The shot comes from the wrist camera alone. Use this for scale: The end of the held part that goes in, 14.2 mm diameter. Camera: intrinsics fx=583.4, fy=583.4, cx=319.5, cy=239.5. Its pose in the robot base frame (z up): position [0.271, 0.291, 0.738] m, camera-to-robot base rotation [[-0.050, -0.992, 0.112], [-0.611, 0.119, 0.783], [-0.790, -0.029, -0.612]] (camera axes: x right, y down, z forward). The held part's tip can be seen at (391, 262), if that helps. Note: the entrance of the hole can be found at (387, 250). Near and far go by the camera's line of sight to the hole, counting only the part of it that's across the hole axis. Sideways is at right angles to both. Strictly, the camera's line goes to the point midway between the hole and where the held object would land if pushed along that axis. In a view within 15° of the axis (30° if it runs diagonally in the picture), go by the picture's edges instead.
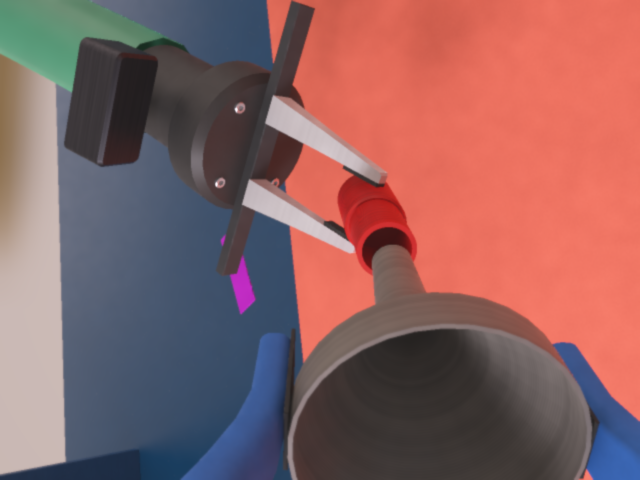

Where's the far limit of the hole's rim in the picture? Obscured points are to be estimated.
(396, 271)
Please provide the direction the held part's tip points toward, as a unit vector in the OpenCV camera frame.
[0.01, -0.40, 0.92]
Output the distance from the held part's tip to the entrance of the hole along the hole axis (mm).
22.8
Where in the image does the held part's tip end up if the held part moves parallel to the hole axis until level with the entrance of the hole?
(379, 234)
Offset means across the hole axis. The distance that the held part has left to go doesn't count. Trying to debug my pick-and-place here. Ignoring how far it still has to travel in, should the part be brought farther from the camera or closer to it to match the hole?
Farther
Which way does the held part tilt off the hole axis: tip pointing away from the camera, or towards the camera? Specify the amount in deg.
0.7° towards
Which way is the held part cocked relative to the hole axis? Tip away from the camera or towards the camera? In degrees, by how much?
0.7° towards
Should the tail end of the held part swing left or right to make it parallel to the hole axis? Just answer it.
Right
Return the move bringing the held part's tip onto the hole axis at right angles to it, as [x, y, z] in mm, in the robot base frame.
[-5.1, 0.7, -3.6]
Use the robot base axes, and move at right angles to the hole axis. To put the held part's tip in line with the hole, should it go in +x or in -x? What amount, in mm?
5.1 mm -x
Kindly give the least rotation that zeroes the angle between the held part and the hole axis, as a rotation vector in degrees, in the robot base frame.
[3, 0, 3]
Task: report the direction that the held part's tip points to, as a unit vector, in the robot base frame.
[0.50, 0.67, -0.55]
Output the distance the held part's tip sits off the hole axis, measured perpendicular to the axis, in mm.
6.3
